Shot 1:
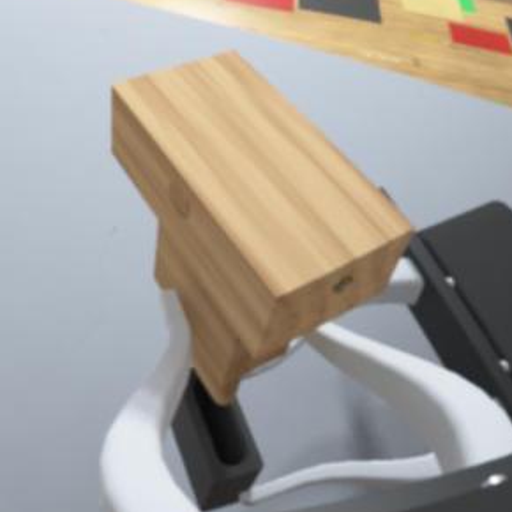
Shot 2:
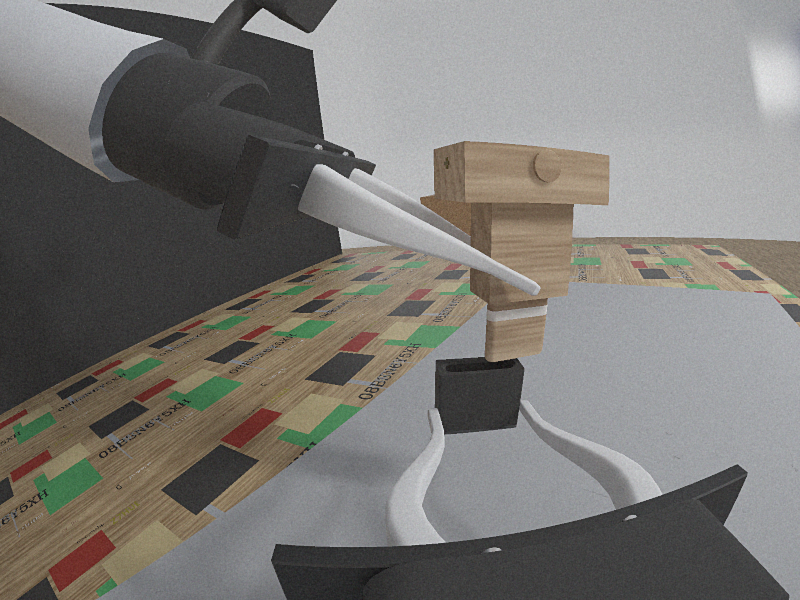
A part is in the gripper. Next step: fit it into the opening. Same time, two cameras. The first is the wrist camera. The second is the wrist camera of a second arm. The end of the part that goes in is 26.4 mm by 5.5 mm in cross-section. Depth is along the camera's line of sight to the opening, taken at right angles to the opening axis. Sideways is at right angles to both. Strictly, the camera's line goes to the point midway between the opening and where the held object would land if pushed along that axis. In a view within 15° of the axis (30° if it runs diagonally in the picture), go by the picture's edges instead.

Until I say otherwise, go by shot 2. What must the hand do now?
Turn the part 10° clockwise, as seen from its tail end. Shift the part 13.6 mm to the left and 3.9 mm nearer to the camera. Then slide it straight in.
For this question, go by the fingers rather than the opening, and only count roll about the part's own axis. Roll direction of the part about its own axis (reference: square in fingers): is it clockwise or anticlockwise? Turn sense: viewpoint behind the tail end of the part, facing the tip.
anticlockwise
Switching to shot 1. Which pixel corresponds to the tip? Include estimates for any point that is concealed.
[204, 367]
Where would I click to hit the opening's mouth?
[218, 418]
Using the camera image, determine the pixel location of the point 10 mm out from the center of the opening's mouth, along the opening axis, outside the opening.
[224, 401]
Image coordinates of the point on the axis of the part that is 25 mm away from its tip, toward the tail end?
[217, 317]
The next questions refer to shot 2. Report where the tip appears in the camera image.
[513, 355]
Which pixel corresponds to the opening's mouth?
[479, 364]
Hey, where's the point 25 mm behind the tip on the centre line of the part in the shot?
[518, 296]
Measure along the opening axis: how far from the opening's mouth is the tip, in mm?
3.5 mm
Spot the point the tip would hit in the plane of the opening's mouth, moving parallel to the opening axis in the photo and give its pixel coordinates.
[513, 362]
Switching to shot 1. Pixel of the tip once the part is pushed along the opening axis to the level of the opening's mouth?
[203, 373]
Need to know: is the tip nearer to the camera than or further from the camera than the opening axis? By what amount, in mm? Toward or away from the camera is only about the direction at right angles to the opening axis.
12.1 mm further
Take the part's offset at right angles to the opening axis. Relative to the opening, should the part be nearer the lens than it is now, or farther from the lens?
Nearer
